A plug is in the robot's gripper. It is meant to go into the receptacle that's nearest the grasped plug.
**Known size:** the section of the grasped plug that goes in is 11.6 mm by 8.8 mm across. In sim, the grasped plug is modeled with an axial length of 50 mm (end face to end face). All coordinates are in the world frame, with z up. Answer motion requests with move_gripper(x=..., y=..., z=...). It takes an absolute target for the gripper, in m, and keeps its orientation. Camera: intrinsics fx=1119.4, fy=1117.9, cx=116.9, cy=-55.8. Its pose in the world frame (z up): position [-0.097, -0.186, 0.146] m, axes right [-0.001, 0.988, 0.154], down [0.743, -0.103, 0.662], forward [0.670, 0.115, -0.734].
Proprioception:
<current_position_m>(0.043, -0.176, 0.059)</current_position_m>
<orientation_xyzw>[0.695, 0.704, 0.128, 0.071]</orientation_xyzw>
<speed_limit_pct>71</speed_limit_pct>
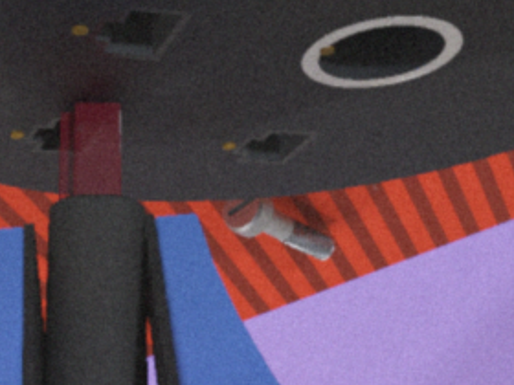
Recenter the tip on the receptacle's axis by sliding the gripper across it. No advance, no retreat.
move_gripper(x=0.051, y=-0.180, z=0.056)
